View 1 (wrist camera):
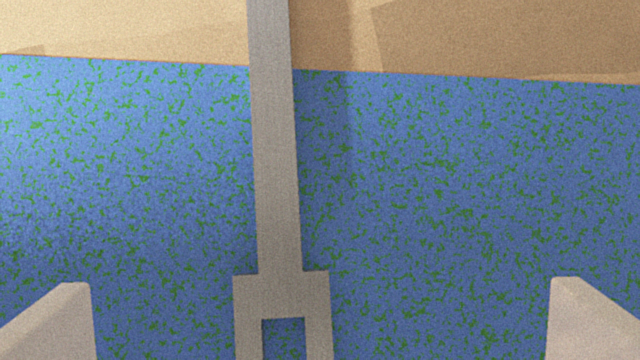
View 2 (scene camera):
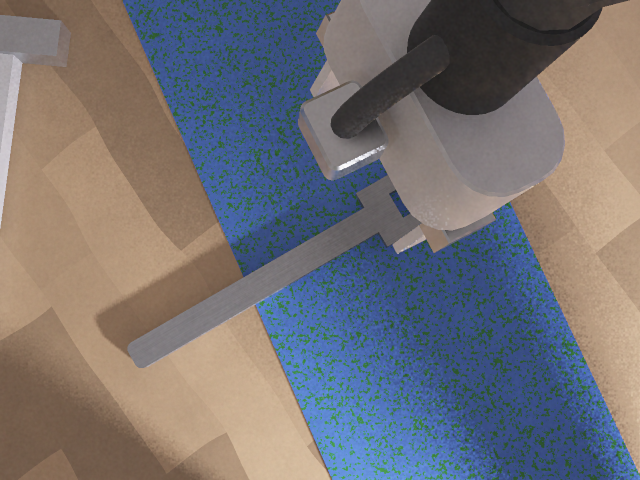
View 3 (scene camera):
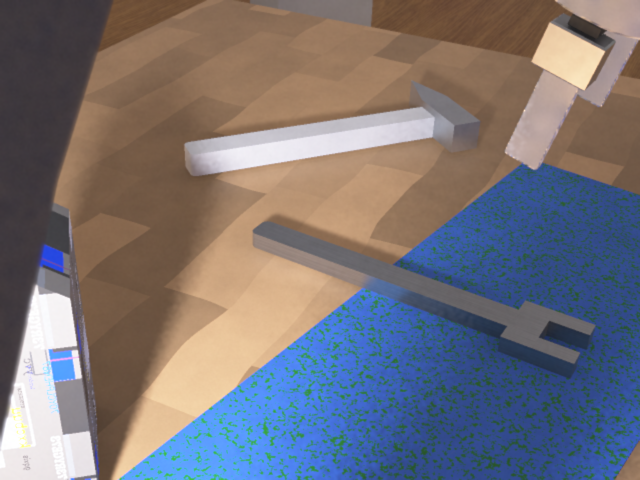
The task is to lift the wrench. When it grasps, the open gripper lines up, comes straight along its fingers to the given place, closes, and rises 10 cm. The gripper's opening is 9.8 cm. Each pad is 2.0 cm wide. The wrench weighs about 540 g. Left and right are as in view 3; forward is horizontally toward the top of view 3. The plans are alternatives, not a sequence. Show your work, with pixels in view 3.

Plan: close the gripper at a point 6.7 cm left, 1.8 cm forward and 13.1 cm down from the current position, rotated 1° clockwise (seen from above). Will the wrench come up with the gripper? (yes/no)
Open fingertips: (378, 325) and (450, 257)
Their height above the table: 0.7 cm
Way in: clear.
The fingers overlap it by 0.8 cm from their tips.
Width at the pads: 2.1 cm
Once gripped, the pads press on it head-on.
Weight: about 540 g
Center of mass: (421, 292)
The pads can hold that.
Answer: yes

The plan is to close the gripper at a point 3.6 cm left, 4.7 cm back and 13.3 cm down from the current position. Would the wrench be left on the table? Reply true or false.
Open fingertips: (440, 399) and (508, 316)
Their height above the table: 0.5 cm
Way in: a finger hits the wrench at (526, 313).
Answer: true

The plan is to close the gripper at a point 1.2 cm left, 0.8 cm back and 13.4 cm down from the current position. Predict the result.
Open fingertips: (471, 358) and (532, 284)
Their height above the table: 0.5 cm
Way in: clear.
The fingers overlap it by 1.0 cm from their tips.
Width at the pads: 4.4 cm
Once gripped, the pads press on it head-on.
Weight: about 540 g
Center of mass: (421, 292)
That's more twist than the pads can resist.
Answer: It swings in the fingers, since they grip too far from its center of mass.

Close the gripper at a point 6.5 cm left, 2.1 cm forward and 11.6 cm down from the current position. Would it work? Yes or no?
Open fingertips: (385, 303) and (455, 237)
Their height above the table: 2.3 cm
Way in: clear.
Between the pads: nothing. They close 0.9 cm short of it.
Answer: No

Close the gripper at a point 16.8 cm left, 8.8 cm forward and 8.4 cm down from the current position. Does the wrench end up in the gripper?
Open fingertips: (230, 202) and (311, 150)
Their height above the table: 5.4 cm
Way in: clear.
Between the pads: nothing. They close 4.1 cm short of it.
Answer: No

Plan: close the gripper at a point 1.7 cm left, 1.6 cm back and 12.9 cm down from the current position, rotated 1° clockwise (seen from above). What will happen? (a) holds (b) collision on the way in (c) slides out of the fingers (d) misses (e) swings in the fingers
Open fingertips: (464, 359) and (529, 284)
Their height above the table: 1.0 cm
Way in: clear.
The fingers overlap it by 0.5 cm from their tips.
Width at the pads: 4.4 cm
Once gripped, the pads press on it head-on.
Weight: about 540 g
Center of mass: (421, 292)
That's more twist than the pads can resist.
Answer: e

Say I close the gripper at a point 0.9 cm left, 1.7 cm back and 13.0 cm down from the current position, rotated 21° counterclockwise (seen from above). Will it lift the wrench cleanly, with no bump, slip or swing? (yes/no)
Open fingertips: (509, 371) and (515, 280)
Their height above the table: 0.9 cm
Way in: clear.
The fingers overlap it by 0.6 cm from their tips.
Width at the pads: 4.8 cm
Once gripped, the pads press on it about 10° from head-on.
Weight: about 540 g
Center of mass: (421, 292)
That's more twist than the pads can resist.
Answer: no
